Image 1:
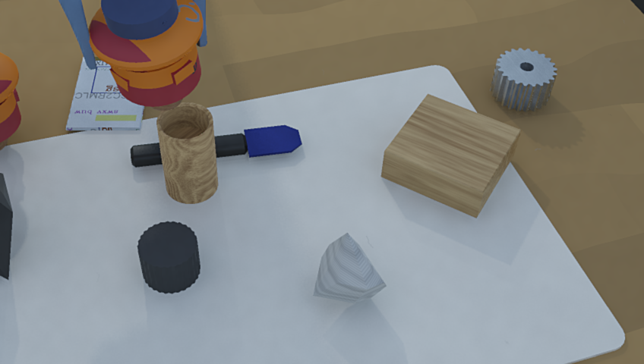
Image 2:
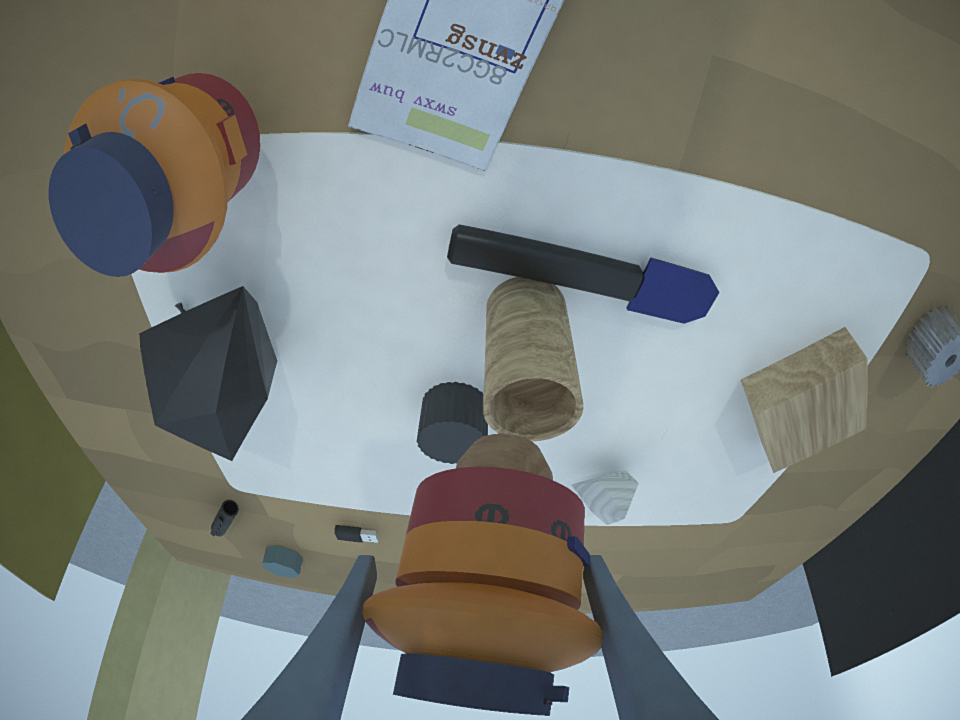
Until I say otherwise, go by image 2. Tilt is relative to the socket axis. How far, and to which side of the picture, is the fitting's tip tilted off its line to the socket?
7° to the right
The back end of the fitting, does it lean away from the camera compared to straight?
Yes
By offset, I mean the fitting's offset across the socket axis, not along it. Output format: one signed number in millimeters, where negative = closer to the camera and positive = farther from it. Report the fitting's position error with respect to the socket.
-3.5
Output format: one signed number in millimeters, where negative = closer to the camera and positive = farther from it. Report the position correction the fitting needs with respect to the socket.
3.5
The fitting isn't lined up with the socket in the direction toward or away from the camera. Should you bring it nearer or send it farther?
Farther
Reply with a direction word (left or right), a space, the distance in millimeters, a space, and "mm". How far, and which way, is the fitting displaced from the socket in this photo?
left 8.6 mm
